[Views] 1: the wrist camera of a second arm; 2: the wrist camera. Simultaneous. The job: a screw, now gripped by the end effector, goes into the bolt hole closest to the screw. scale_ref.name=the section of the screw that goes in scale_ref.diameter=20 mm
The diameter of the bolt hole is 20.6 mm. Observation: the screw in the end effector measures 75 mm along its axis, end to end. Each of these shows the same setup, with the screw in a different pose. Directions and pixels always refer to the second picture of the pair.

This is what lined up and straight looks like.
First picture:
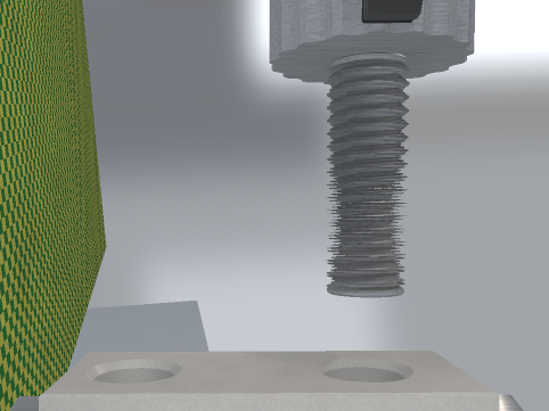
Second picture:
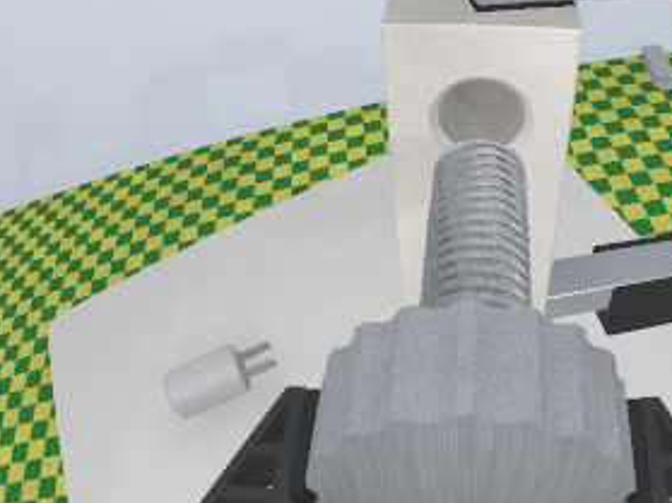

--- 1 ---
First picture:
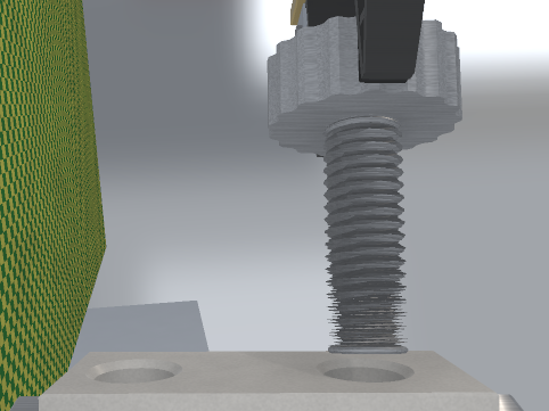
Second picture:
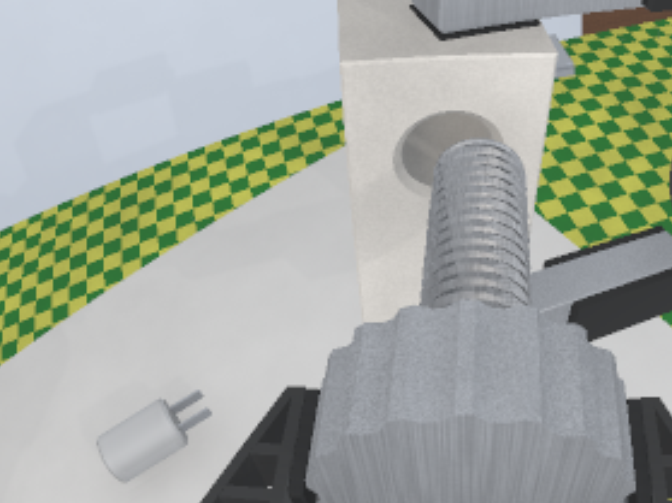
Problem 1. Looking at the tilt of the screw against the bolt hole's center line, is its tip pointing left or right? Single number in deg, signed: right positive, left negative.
11

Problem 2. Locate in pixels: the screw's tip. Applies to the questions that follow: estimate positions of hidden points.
(479, 173)

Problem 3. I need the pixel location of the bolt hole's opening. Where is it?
(449, 157)
